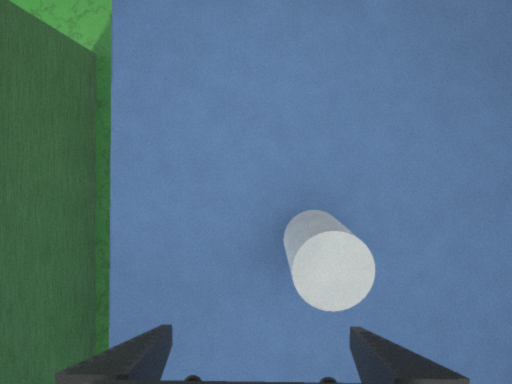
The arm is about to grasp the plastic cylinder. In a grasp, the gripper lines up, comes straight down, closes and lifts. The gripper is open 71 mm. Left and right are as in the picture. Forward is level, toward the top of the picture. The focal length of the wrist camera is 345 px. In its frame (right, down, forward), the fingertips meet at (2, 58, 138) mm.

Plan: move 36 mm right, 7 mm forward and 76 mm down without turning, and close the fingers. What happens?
It's held firmly, and lifts cleanly.

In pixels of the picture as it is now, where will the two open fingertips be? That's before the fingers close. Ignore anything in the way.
(261, 260) and (376, 261)

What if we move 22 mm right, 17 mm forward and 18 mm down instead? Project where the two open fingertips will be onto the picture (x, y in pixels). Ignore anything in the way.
(231, 277) and (390, 278)

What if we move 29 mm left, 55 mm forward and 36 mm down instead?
(129, 189) and (274, 190)
